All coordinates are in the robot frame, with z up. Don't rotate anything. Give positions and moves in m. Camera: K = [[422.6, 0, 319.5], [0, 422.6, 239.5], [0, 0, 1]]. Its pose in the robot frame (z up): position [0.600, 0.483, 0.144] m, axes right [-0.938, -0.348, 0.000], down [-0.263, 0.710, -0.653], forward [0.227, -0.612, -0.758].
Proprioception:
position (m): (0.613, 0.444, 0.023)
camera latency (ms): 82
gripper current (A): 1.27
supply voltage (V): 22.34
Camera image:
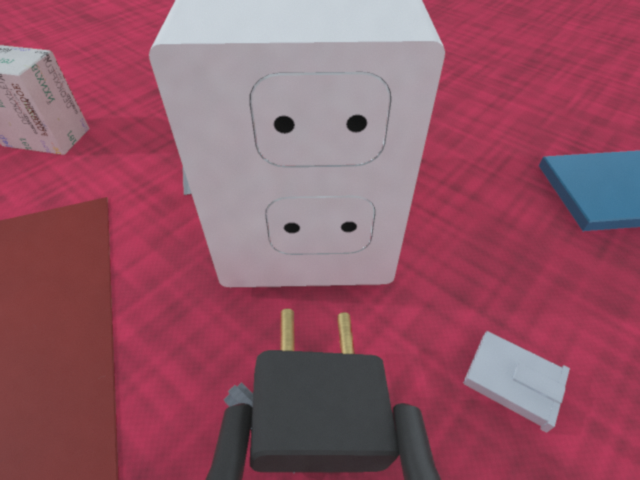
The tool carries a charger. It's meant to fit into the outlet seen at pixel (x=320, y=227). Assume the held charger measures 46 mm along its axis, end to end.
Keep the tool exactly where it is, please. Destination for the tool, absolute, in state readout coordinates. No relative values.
(0.613, 0.444, 0.023)
